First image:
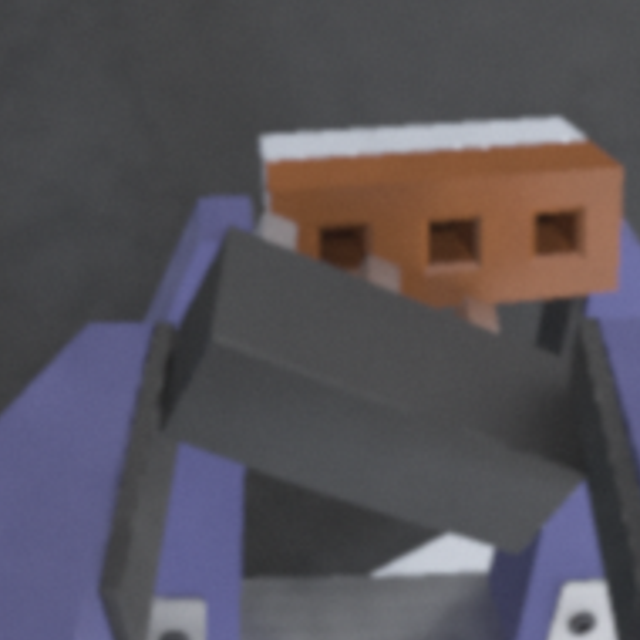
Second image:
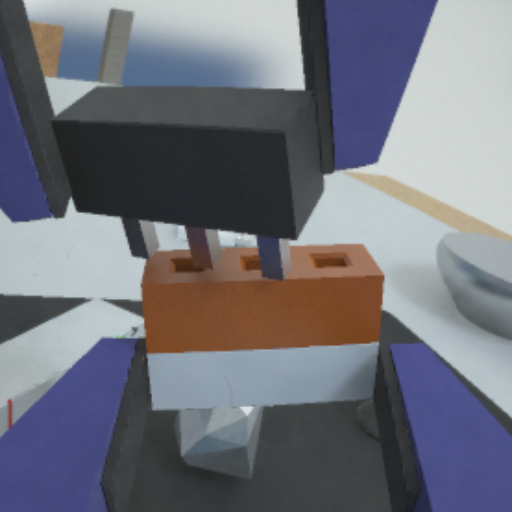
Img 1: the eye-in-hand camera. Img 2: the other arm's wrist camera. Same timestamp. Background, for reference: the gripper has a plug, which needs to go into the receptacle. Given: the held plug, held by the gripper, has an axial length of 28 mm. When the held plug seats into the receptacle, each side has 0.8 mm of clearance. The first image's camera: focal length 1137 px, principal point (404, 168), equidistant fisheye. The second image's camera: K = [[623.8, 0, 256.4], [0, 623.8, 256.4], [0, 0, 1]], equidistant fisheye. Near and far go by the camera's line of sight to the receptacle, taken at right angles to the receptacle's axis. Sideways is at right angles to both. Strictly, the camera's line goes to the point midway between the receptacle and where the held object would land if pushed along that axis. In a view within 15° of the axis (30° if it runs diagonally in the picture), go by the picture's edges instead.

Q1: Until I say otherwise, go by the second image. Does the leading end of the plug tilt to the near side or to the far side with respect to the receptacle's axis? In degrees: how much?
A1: Far side, 16 degrees
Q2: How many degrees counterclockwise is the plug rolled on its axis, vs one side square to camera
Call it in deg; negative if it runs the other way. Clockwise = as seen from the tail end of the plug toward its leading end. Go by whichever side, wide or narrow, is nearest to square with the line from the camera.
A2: -33
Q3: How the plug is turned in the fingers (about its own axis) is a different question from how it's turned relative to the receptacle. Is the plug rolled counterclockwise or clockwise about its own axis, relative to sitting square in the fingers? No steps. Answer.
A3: Clockwise
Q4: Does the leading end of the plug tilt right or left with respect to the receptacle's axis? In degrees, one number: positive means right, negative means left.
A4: 7
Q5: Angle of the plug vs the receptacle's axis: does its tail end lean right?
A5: No
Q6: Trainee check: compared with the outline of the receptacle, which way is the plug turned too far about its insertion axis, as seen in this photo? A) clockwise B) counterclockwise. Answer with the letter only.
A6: A
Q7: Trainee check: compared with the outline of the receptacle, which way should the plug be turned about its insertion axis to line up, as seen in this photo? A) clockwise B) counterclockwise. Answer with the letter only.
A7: B
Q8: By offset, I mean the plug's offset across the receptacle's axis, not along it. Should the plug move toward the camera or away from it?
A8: away
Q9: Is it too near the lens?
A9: Yes
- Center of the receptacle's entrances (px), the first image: (452, 244)
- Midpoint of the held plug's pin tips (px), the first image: (375, 272)
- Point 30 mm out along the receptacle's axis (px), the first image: (524, 360)
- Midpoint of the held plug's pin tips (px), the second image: (208, 261)
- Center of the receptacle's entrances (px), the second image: (260, 262)
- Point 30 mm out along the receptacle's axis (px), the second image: (259, 81)
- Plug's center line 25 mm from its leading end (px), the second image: (179, 122)
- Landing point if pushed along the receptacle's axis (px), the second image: (208, 269)
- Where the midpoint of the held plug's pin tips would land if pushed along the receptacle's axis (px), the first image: (374, 268)
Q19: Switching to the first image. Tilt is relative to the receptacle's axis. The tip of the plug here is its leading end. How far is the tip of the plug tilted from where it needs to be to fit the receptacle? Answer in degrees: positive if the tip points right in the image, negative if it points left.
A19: +13°
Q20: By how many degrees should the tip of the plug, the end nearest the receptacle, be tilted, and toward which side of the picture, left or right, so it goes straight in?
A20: 13° to the left
